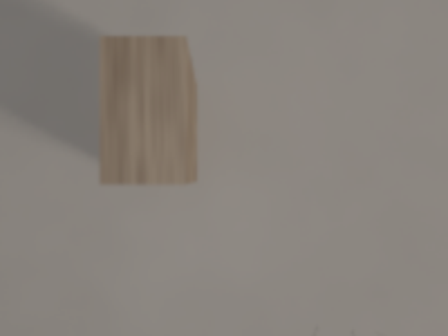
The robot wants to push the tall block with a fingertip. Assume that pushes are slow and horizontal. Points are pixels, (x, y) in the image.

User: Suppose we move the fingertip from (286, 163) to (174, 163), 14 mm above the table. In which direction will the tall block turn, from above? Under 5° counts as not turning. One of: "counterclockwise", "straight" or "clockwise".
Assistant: clockwise
